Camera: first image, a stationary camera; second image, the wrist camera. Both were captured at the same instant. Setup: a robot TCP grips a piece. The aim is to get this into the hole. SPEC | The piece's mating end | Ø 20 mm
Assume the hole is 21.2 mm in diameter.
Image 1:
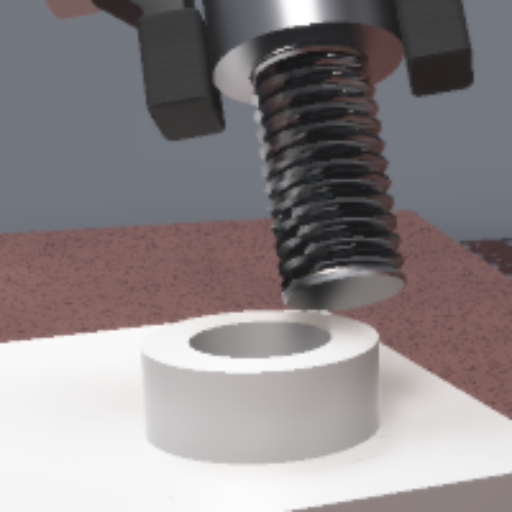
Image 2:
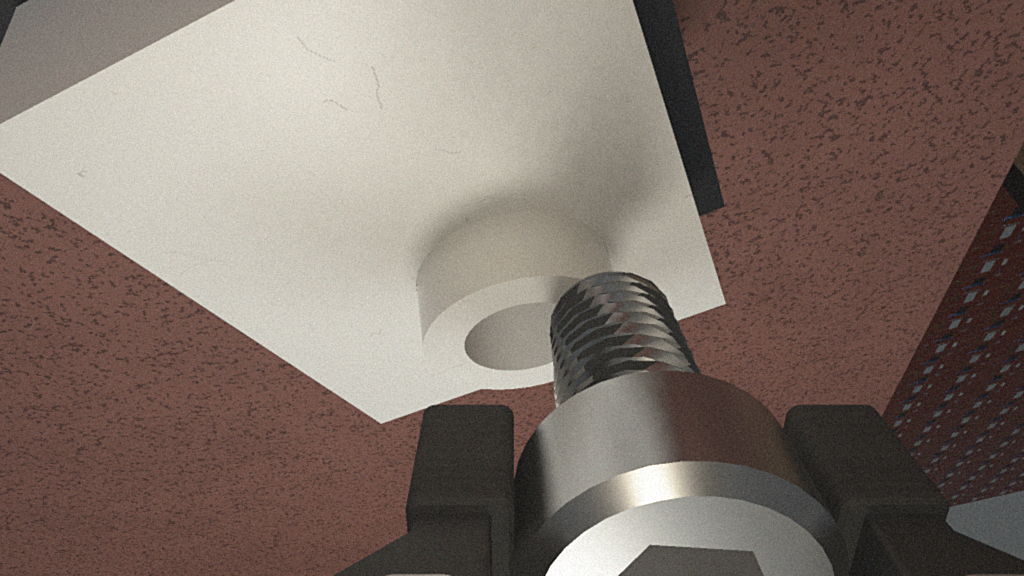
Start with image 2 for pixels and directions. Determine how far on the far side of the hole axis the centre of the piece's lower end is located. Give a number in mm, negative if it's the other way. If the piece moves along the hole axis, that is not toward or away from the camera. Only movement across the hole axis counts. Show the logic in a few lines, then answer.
Image 2: tip at x=610, y=324, hole at x=525, y=338
Image 1: tip at x=345, y=293, hole at x=260, y=339
Let g be the gap along the axis, d the offset away from image 2's camera, and s the offset to the right in image 2
s ≈ 14.0 mm
In image 2 it looks 0.5 mm out along the axis: 0.86 g + 0.52 d - 0.03 s = 0.5
In image 1 it looks 6.4 mm out along the axis: 0.97 g - 0.25 d + 0.03 s = 6.4
Solving: g = 4.6 mm, d = -5.9 mm
So: -5.9
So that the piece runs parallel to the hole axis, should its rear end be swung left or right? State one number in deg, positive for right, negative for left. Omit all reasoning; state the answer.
3
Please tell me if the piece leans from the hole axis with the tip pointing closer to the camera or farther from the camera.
Farther
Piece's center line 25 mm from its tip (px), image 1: x=321, y=143
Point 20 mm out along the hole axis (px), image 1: x=255, y=205
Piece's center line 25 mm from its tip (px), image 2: x=634, y=417
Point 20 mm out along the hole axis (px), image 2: x=548, y=447
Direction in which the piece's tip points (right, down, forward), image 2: [0.00, -0.43, 0.90]
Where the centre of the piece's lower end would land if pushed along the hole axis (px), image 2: x=603, y=301
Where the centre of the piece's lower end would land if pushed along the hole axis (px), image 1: x=346, y=323
